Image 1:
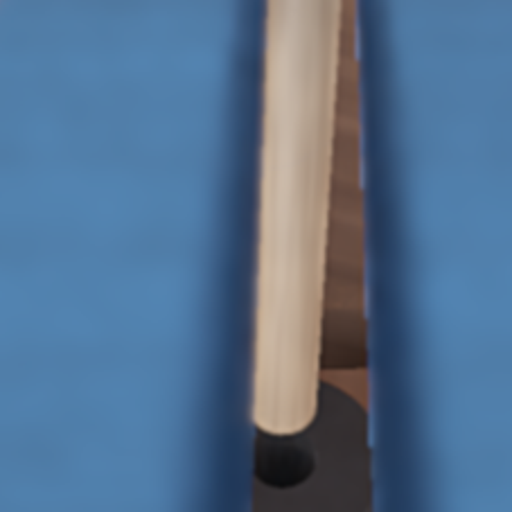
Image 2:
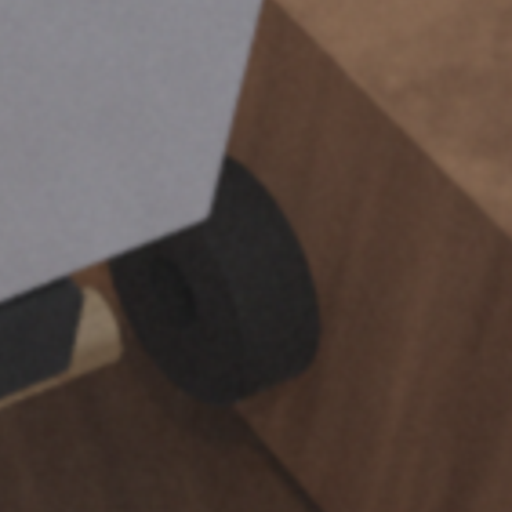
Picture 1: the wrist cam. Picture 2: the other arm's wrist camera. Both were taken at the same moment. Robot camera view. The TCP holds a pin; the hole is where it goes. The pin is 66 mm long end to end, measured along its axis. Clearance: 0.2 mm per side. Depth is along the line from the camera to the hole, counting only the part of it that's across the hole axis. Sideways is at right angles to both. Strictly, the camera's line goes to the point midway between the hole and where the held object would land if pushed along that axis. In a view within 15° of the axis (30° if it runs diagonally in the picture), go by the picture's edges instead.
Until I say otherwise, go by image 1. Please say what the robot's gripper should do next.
Swing the pin's back end 2.7° to the left and 2.5° toward the viewer, pivoting on its tip. Then push it straight in.

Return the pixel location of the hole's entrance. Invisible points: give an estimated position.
(282, 457)

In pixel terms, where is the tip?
(281, 405)

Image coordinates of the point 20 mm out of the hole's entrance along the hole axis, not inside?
(280, 282)

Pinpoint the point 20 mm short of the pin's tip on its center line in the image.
(291, 214)

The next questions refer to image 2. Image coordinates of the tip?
(99, 323)

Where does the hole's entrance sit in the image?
(172, 292)

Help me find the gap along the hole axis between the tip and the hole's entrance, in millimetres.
6.3

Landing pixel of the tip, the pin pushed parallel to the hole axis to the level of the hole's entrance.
(172, 293)

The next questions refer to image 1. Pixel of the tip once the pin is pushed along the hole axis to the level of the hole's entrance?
(282, 457)

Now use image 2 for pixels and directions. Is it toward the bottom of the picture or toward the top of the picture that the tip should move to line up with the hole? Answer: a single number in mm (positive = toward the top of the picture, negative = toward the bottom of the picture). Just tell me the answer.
0.0

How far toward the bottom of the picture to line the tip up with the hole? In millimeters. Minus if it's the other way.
0.0
